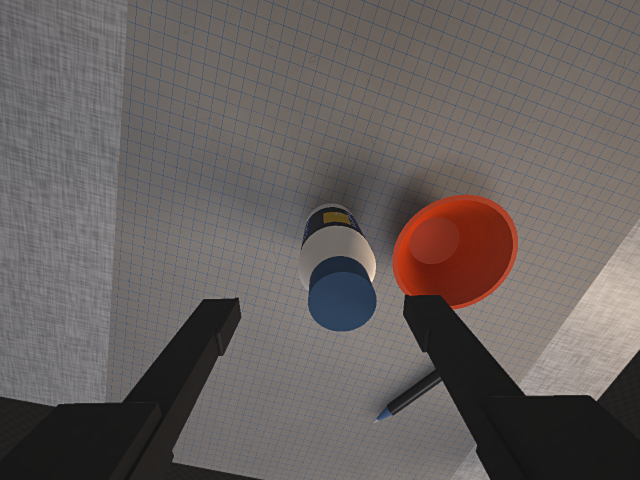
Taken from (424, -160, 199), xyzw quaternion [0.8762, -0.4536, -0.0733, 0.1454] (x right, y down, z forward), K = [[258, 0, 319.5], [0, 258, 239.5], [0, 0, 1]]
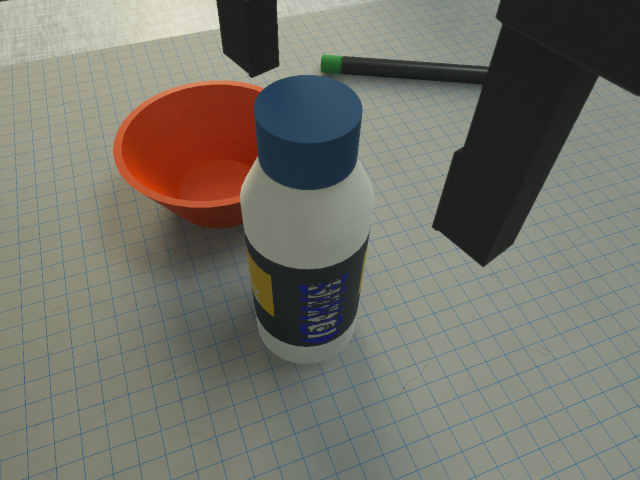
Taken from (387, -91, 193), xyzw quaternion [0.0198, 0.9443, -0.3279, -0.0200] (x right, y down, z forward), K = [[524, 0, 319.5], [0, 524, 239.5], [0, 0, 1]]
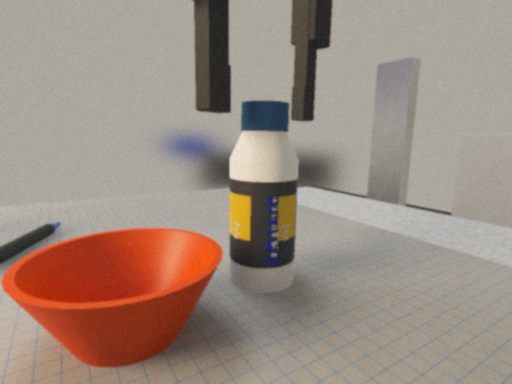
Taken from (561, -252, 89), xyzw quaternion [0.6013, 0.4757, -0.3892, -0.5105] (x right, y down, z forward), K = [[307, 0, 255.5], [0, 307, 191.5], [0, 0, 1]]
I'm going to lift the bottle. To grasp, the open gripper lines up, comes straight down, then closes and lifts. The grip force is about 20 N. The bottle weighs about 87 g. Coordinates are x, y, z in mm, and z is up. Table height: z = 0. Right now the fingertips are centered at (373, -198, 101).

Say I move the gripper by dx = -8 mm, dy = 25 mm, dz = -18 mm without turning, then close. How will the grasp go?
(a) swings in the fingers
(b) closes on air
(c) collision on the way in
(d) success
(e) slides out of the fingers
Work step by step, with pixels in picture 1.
Open fingertips: (198, 274) and (343, 271)
Their height above the table: 84 mm
Way in: a finger hits the bottle at (350, 295).
Answer: c

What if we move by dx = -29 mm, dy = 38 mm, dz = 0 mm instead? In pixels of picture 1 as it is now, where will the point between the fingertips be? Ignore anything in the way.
(213, 309)

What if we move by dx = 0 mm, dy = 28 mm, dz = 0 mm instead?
(267, 272)

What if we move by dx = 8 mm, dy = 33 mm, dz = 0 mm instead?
(267, 250)

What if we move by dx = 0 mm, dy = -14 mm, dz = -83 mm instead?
(335, 252)

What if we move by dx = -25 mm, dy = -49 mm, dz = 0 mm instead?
(372, 389)

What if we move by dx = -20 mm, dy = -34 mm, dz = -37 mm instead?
(347, 322)

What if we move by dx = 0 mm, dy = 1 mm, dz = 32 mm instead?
(321, 360)
